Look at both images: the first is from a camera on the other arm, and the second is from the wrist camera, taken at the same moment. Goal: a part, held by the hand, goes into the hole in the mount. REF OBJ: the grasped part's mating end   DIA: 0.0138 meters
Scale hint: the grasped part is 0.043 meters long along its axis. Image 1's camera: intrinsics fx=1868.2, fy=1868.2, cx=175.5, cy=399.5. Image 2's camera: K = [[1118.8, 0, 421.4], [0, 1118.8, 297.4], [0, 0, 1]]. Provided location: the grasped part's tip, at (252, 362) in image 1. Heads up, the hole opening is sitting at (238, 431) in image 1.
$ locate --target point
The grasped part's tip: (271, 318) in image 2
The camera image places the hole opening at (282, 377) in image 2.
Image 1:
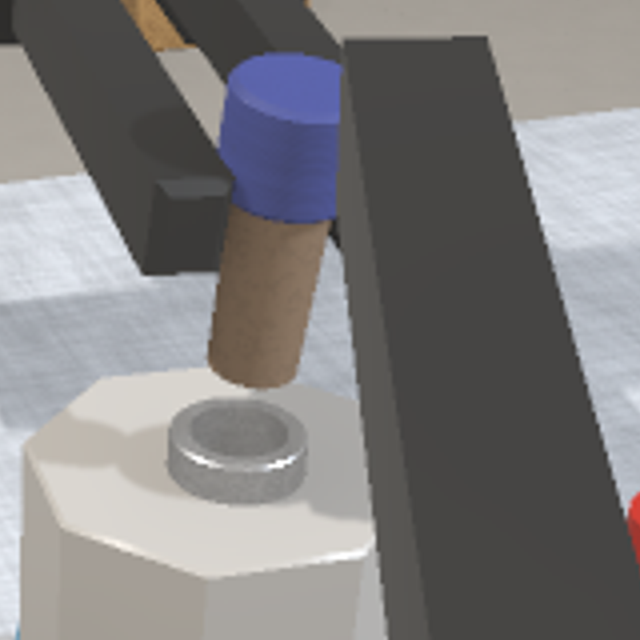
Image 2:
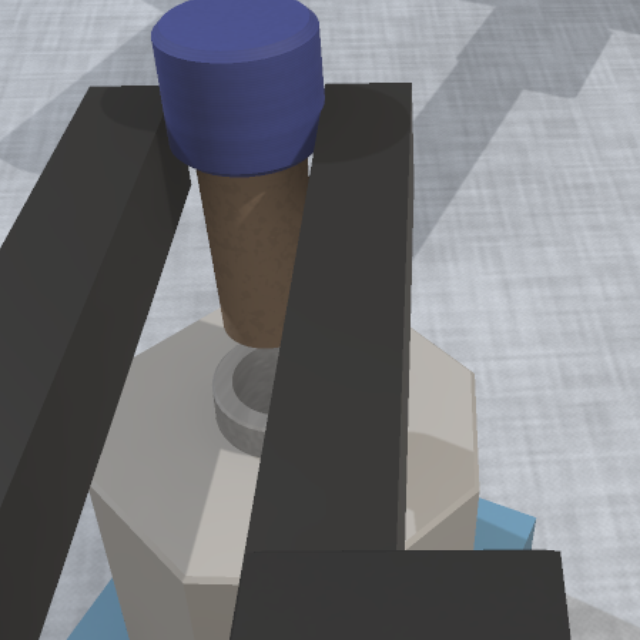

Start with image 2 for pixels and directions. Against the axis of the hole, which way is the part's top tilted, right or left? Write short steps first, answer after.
Tip at (271, 318)
30 mm back along its center line: (247, 123)
If it were straight, that would be at (255, 136)
The difference has a component of 7.6 px left
At about 8.36 px/mm, that's 7.6 / 8.36 = 0.9 mm
Its top leans asin(0.9 / 30) = 2° that way, so its tip points right
Final answer: Left
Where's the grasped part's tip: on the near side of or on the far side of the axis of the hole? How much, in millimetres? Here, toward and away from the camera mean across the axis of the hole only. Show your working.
Image 2: tip at (271, 318), hole at (282, 377)
Image 1: tip at (252, 362), hole at (238, 431)
Let g be the gap along the axis, d the offset away from image 2's camera, and s the offset to the right in image 2
s ≈ -0.9 mm
In image 2 it looks 8.2 mm out along the axis: 0.69 g + 0.72 d = 8.2
In image 1 it looks 9.7 mm out along the axis: 0.86 g - 0.44 d - 0.26 s = 9.7
Solving: g = 11.3 mm, d = 0.6 mm
Final answer: 0.6 mm to the far side
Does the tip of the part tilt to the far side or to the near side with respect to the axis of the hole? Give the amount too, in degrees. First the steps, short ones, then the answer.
Tip at (271, 318)
30 mm back along its center line: (247, 123)
If it were straight, that would be at (255, 136)
The difference has a component of 14.5 px to the far side
At about 4.64 px/mm, that's 14.5 / 4.64 = 3.1 mm
Its top leans asin(3.1 / 30) = 6° that way, so its tip points to the near side
Final answer: 6° to the near side
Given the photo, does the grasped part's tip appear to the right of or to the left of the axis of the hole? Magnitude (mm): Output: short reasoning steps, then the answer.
Tip at (271, 318), hole at (282, 377)
Gap along the axis ≈ 11.3 mm
Pushed straight in, it lands at (275, 375)
Its miss has a component of 6.5 px left
Scale that way ≈ 6.98 px/mm
Offset = 6.5 / 6.98 = 0.9 mm
Final answer: 0.9 mm left
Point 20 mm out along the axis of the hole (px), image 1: (249, 307)
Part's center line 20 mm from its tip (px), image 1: (274, 240)
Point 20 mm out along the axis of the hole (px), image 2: (274, 273)
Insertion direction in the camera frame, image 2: [-0.03, 0.74, 0.67]
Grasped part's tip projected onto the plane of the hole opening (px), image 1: (246, 431)
